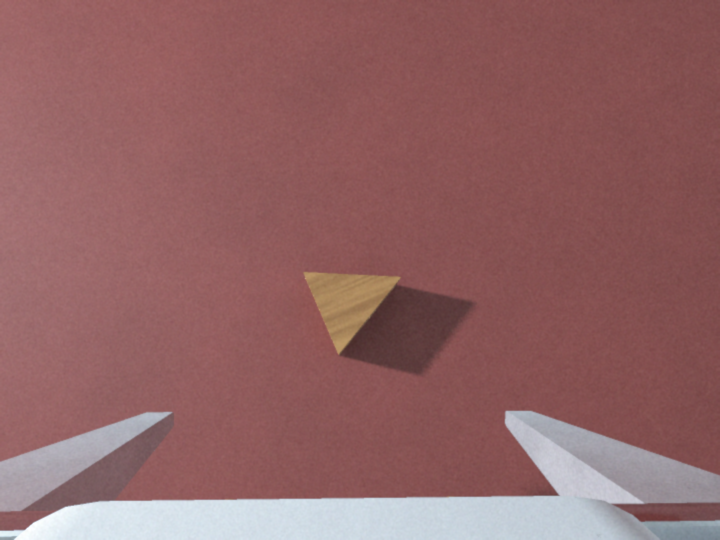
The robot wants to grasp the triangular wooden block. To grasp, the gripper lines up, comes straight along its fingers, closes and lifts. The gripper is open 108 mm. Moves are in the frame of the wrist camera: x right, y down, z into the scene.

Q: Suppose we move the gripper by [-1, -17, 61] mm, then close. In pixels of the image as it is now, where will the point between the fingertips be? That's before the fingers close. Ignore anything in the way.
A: [344, 335]

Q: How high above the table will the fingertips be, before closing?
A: 9 mm

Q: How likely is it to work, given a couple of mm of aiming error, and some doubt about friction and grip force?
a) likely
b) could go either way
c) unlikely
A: b

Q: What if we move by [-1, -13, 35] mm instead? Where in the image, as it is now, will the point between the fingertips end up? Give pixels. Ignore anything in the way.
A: [344, 355]

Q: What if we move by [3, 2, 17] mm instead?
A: [351, 407]

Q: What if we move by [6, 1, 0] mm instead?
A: [360, 421]

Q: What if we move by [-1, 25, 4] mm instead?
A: [339, 488]
